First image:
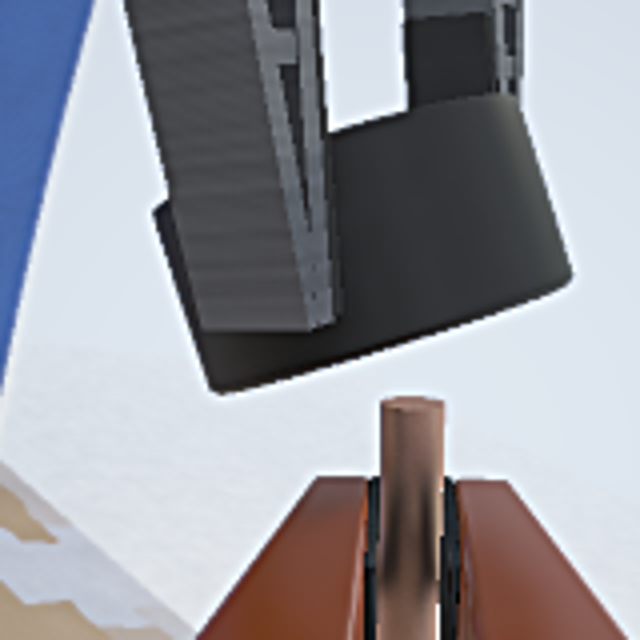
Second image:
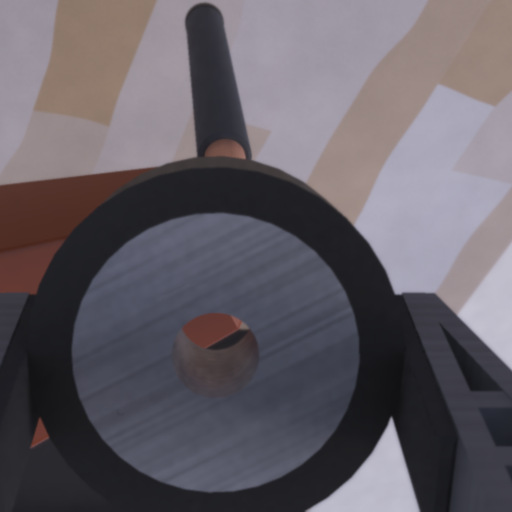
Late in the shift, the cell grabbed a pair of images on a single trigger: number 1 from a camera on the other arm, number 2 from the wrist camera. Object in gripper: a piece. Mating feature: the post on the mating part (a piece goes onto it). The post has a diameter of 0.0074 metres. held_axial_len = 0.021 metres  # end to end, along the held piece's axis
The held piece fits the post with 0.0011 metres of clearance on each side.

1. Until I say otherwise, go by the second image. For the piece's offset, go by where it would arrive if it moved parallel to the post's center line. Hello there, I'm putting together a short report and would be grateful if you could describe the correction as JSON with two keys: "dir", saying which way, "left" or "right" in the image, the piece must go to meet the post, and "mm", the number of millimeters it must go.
{"dir": "right", "mm": 4}

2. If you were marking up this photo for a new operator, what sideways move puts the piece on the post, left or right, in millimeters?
Right, 4 mm

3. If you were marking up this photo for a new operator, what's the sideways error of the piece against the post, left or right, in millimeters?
Left, 4 mm

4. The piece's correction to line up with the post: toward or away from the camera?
Away

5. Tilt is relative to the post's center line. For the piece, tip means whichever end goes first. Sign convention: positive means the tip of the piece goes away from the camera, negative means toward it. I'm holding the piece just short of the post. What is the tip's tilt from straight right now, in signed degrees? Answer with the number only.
19
